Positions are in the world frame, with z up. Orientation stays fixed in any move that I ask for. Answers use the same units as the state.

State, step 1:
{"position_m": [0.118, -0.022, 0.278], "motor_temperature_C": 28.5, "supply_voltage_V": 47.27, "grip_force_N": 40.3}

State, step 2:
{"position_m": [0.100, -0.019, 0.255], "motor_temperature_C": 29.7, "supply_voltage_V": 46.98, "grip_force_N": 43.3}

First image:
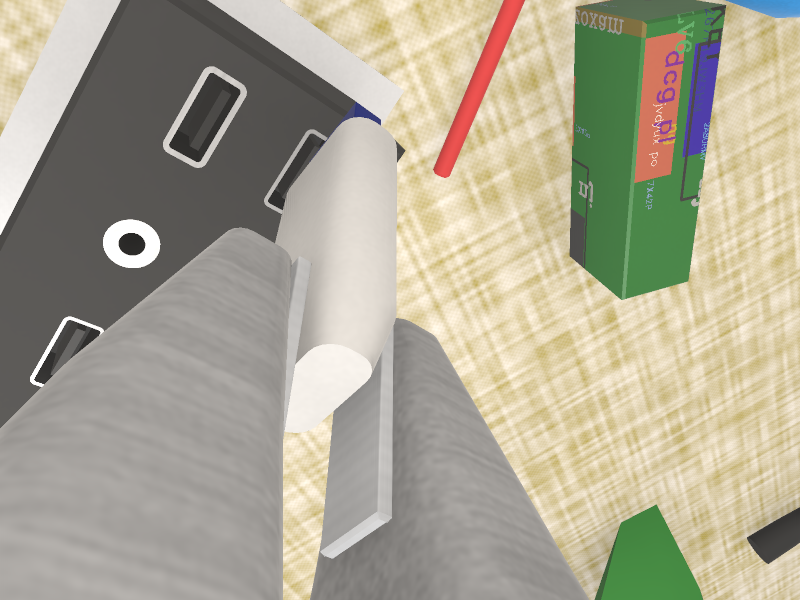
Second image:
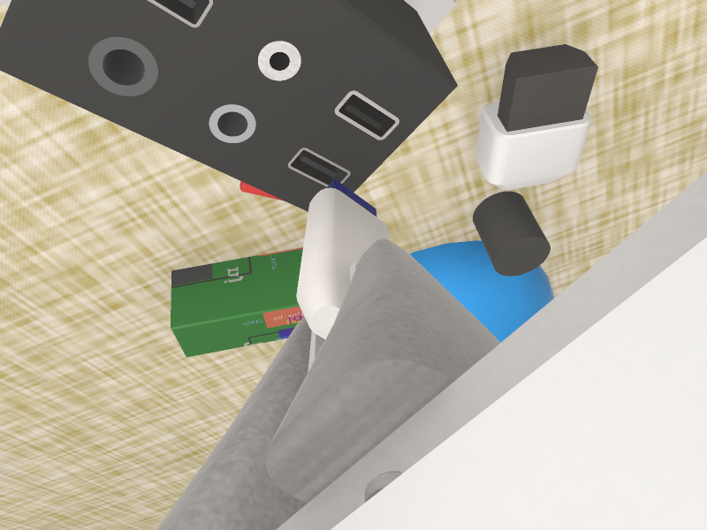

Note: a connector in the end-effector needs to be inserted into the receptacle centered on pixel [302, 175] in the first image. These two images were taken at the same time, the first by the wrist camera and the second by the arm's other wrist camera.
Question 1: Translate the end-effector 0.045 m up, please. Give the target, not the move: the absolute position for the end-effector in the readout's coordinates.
[0.100, -0.019, 0.300]

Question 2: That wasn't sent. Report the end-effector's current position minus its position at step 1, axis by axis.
[-0.018, 0.003, -0.023]
